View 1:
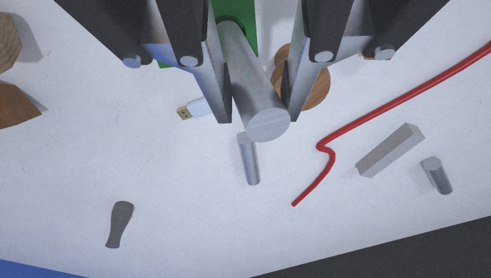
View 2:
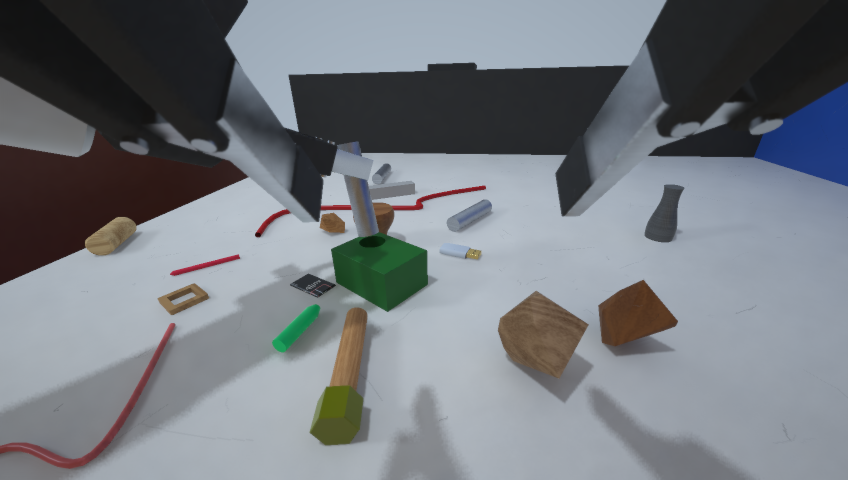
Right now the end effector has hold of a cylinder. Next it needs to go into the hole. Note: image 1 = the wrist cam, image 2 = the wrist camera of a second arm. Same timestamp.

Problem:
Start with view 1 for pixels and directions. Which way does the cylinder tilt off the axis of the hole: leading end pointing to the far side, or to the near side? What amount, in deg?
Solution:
far side, 1°
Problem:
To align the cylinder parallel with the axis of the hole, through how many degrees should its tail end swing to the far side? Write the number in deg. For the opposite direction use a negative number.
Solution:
1
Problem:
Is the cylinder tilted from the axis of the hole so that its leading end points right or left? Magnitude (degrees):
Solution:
left, 13°
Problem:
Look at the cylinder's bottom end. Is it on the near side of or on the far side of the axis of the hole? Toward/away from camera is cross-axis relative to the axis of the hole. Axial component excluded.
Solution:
near side
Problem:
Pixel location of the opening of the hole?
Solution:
(227,34)
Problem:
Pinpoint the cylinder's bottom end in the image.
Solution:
(226,36)
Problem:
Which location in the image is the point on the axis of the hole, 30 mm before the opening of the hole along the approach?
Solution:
(226,60)
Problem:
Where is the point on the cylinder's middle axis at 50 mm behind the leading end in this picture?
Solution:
(249,86)
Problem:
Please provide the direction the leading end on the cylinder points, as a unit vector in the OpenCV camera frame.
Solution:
[-0.26, -0.71, 0.65]
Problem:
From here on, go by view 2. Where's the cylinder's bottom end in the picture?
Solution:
(368,233)
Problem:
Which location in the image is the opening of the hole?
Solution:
(372,241)
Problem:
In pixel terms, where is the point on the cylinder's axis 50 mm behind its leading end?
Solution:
(355,176)
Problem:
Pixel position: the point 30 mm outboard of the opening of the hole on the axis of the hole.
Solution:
(369,210)
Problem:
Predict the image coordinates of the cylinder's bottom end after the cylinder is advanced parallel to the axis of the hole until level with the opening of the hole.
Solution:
(369,242)
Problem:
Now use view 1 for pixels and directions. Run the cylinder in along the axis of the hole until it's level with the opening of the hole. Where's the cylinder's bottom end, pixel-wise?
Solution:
(226,29)
